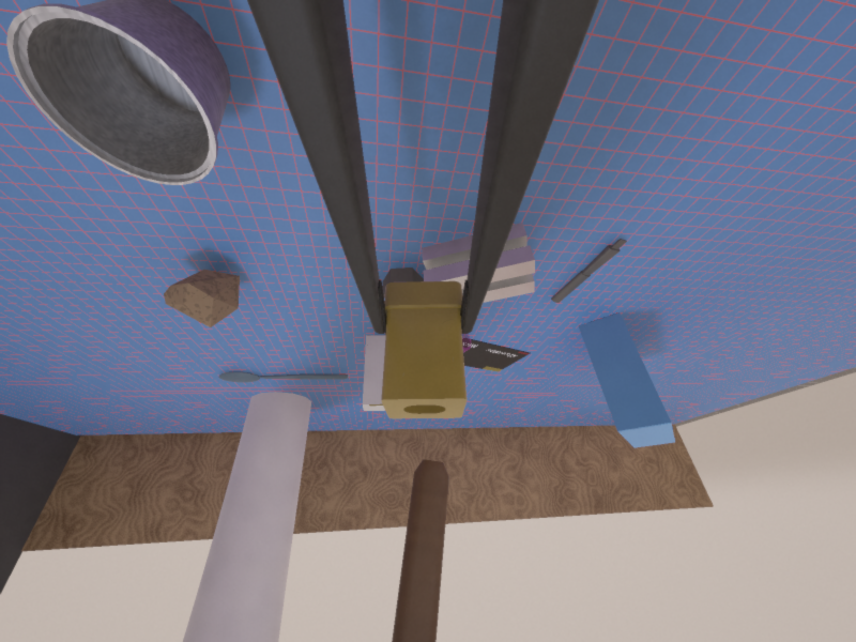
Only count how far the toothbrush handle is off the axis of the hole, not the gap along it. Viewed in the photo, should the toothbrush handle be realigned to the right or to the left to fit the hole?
Left
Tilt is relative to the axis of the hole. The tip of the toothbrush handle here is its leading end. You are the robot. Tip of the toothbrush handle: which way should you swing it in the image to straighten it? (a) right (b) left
b
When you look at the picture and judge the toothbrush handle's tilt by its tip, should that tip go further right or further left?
The tip should go further left.
